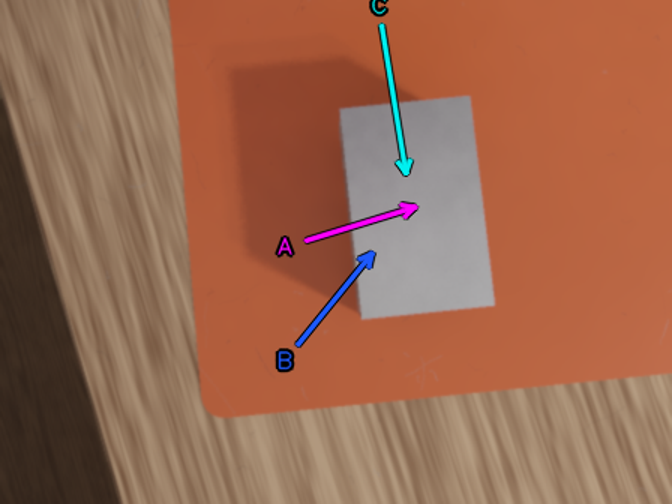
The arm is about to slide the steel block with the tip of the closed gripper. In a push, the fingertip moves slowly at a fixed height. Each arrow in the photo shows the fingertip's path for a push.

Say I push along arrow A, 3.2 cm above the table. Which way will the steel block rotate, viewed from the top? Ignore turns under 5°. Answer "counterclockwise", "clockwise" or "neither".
neither

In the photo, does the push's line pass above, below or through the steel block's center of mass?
Through it

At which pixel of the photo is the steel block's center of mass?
(410, 210)
